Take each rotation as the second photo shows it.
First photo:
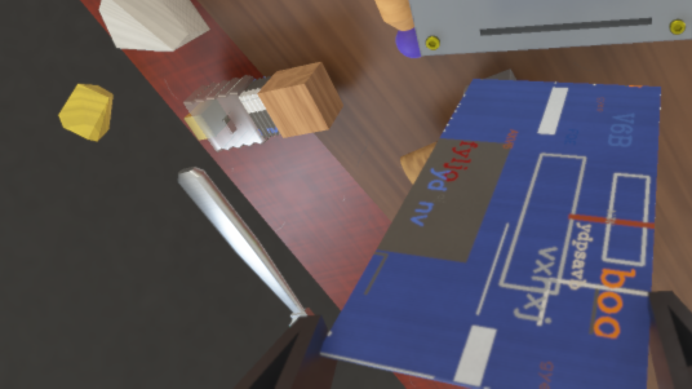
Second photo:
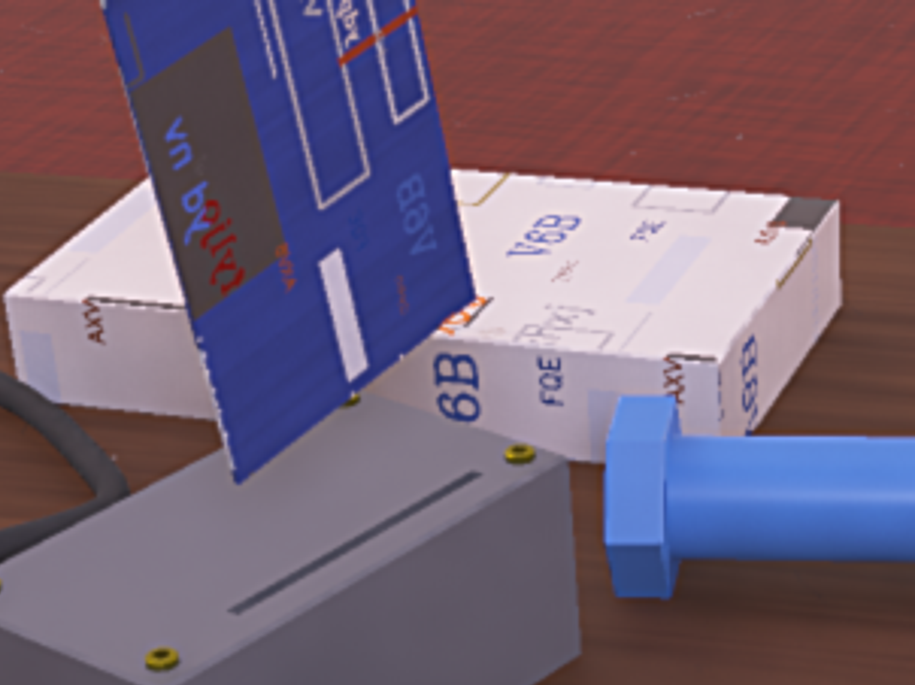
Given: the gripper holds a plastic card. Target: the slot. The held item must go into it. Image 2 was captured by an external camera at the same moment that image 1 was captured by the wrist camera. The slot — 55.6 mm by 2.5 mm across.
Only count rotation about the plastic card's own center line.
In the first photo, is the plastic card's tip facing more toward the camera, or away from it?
Away
